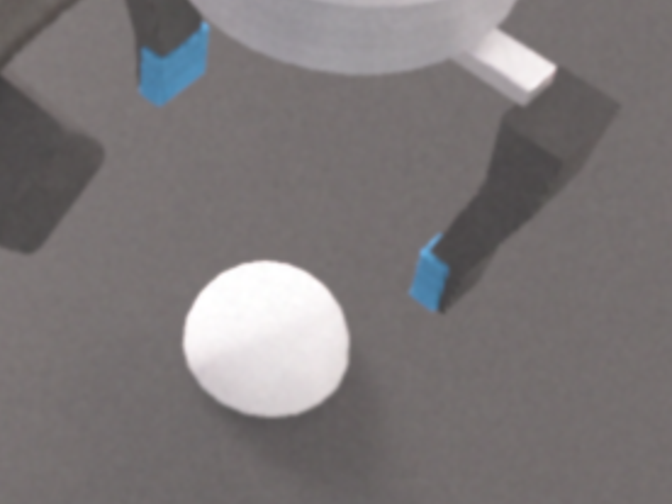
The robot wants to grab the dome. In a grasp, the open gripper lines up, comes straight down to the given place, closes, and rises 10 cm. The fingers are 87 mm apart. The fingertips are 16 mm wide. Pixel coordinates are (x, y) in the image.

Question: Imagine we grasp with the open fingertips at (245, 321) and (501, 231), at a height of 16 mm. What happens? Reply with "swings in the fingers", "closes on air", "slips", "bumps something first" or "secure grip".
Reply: bumps something first
